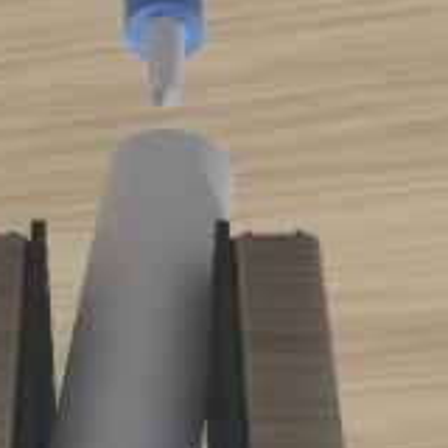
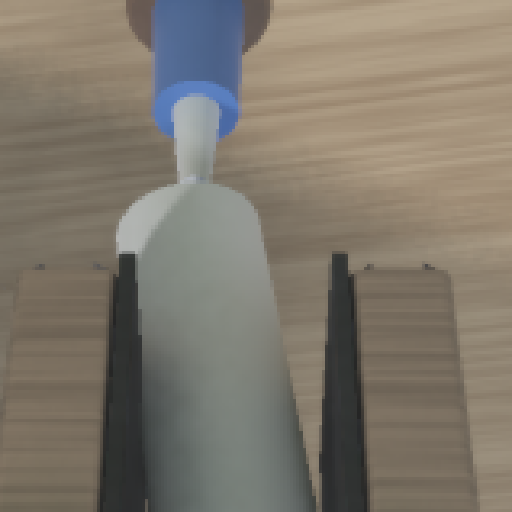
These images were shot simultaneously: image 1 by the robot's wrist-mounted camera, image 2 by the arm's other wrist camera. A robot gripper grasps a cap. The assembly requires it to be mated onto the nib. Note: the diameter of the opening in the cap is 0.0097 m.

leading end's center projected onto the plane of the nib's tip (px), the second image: (189, 165)
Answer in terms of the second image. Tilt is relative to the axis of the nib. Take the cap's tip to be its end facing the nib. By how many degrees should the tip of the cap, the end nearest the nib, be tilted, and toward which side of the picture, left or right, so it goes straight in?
8° to the right
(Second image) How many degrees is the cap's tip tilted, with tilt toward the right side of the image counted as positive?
-8°
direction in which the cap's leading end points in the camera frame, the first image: [0.13, -0.70, 0.70]
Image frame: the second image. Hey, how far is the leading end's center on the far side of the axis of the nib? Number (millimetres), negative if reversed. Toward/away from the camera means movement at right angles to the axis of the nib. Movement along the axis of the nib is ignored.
-2
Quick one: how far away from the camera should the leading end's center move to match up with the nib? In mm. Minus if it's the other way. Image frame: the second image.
2
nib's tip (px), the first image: (165, 97)
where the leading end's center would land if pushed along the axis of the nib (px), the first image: (169, 117)
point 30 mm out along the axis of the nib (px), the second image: (187, 478)
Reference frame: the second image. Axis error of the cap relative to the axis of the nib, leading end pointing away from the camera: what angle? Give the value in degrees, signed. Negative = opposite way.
0
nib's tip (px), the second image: (194, 186)
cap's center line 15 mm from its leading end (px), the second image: (211, 376)
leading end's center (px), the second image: (187, 230)
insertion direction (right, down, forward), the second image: [0.00, -0.71, 0.70]
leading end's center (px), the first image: (170, 173)
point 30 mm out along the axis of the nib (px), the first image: (172, 353)
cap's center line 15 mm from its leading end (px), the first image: (150, 298)
